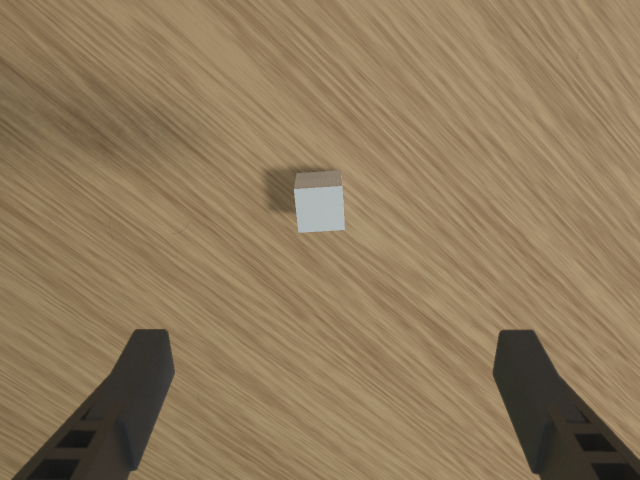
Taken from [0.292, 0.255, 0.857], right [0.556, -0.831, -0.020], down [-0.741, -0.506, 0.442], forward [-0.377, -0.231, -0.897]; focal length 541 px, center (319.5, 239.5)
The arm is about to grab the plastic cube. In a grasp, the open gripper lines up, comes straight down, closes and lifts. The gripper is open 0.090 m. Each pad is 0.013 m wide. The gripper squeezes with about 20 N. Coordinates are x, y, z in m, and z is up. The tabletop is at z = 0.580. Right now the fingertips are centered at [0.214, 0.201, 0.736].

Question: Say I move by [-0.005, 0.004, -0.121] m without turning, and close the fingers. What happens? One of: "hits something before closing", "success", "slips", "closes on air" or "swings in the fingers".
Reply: closes on air

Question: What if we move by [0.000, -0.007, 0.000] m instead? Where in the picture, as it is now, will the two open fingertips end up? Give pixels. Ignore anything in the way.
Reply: [194, 363] and [513, 364]

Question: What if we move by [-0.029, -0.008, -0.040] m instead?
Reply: [185, 346] and [429, 346]

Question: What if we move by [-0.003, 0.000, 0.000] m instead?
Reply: [168, 358] and [488, 359]
